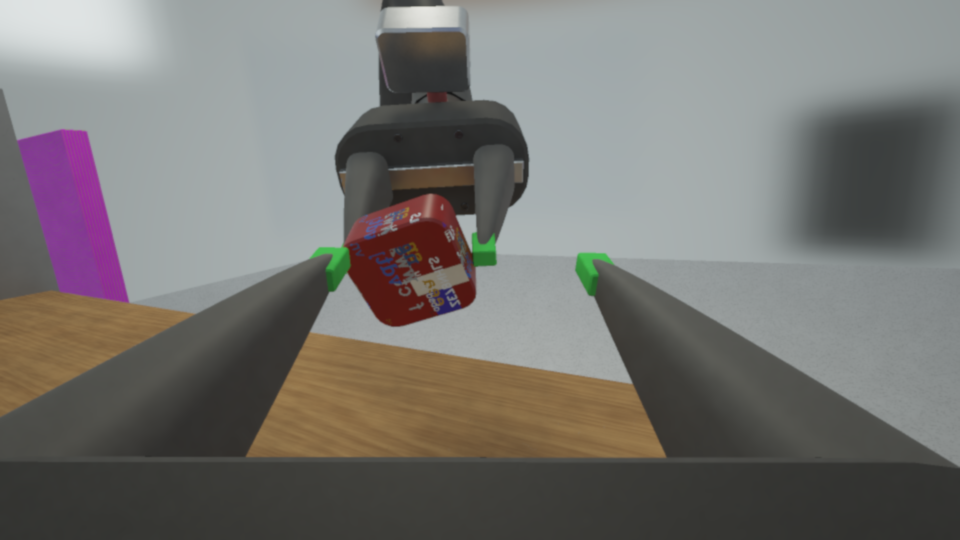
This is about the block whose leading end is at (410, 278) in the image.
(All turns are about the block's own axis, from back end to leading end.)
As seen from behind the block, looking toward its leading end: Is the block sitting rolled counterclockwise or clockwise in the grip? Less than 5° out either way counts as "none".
clockwise
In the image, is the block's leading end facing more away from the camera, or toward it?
toward
